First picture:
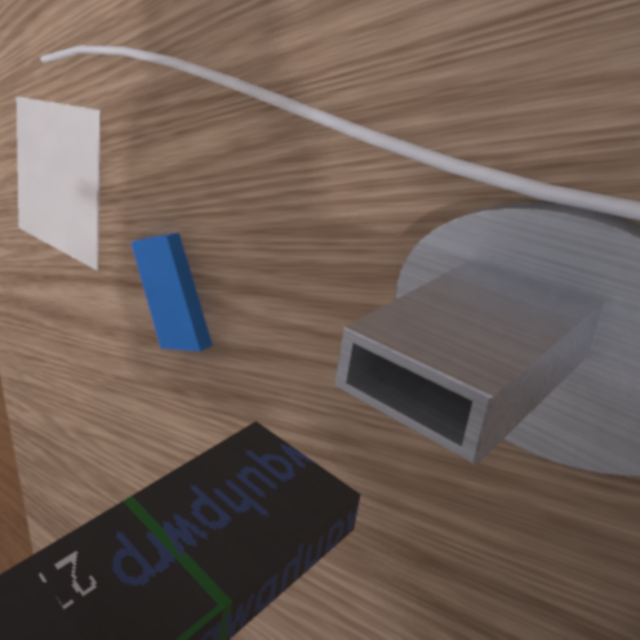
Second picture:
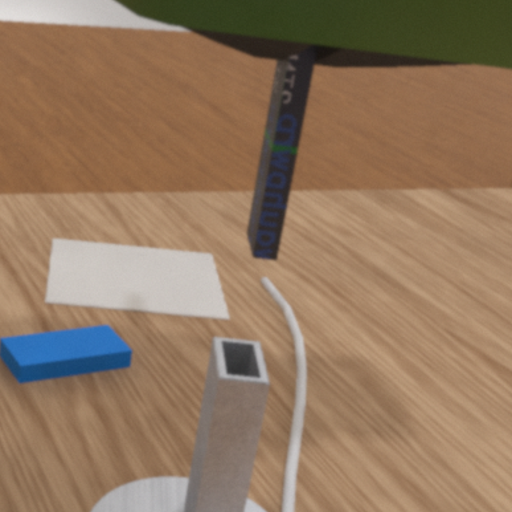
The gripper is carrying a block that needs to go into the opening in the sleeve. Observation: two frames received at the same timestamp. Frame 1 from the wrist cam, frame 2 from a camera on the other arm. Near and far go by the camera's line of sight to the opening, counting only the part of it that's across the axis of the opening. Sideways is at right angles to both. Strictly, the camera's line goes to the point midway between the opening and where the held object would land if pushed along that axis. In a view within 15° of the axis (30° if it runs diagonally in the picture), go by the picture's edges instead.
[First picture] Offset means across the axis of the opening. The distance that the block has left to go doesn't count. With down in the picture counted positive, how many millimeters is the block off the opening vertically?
0.8 mm
